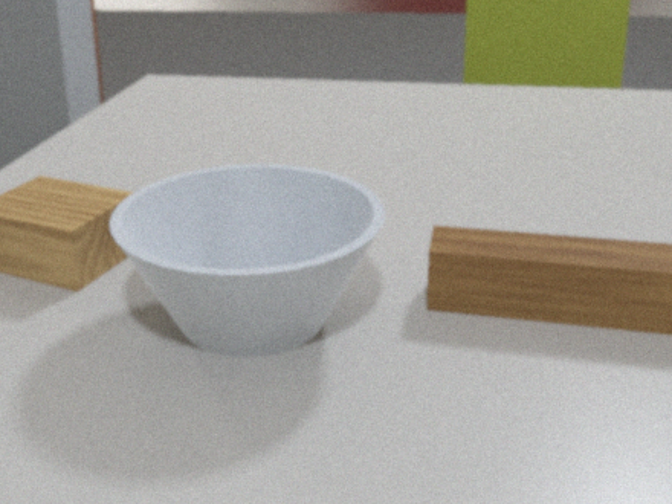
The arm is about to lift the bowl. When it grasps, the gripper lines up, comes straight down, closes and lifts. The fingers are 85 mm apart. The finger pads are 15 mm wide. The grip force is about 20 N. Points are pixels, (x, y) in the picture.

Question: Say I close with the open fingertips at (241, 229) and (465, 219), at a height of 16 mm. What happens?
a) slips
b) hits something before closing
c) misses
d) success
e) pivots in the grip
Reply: b
